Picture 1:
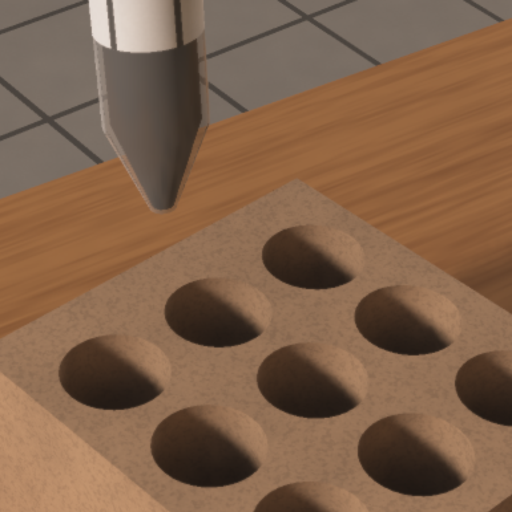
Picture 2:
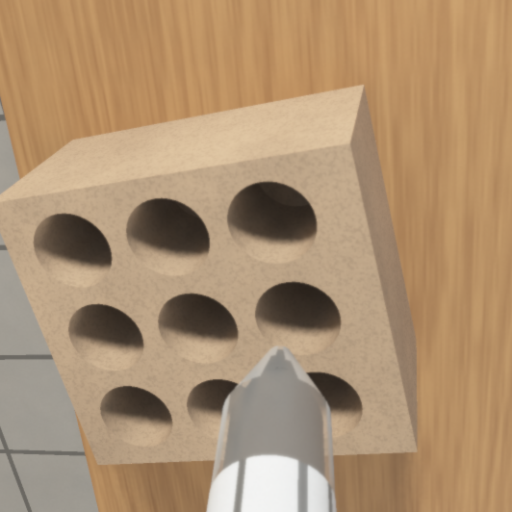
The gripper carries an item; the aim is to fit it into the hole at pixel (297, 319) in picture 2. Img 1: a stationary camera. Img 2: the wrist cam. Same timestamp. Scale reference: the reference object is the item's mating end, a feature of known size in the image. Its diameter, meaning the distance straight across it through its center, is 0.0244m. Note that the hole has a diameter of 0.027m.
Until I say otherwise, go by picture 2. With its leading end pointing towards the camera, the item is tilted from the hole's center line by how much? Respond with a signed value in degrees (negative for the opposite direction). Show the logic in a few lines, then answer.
If it were straight, the item would be seen about 39° from end-on
It's seen about 38° from end-on
Its back end leans 39 - 38 = 1° towards the camera, so its leading end points away from the camera
Answer: -1
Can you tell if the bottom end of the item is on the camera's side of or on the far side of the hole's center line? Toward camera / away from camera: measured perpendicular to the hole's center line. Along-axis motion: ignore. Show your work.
Picture 2: leading end at (279, 355), hole at (297, 319)
Picture 1: leading end at (163, 207), hole at (218, 311)
Let g be the gap along the axis, d the offset away from picture 2's camera, and s the offset to the right in picture 2
s ≈ -2.1 mm
In picture 2 it looks 9.9 mm out along the axis: 0.59 g + 0.81 d + 0.01 s = 9.9
In picture 1 it looks -13.3 mm across the axis (right is positive): 0.95 d - 0.3 s = -13.3
Solving: g = 36.9 mm, d = -14.7 mm
Answer: camera's side
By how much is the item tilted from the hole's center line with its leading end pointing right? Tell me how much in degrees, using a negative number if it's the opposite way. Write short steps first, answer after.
Leading end at (279, 355)
30 mm back along its center line: (275, 446)
If it were straight, that would be at (254, 444)
The difference has a component of 19.9 px right
At about 4.74 px/mm, that's 19.9 / 4.74 = 4.2 mm
Its back end leans asin(4.2 / 30) = 8° that way, so its leading end points left
Answer: -8
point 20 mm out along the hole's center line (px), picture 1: (219, 248)
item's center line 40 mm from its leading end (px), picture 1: (150, 47)
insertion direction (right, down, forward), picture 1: [-0.02, 0.73, 0.68]
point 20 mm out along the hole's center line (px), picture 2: (286, 360)
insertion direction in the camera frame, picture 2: [0.20, -0.38, 0.91]
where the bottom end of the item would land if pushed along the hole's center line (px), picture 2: (301, 278)
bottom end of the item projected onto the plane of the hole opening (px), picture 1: (164, 327)
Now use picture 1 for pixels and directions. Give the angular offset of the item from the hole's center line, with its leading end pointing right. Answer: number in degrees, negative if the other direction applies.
+4
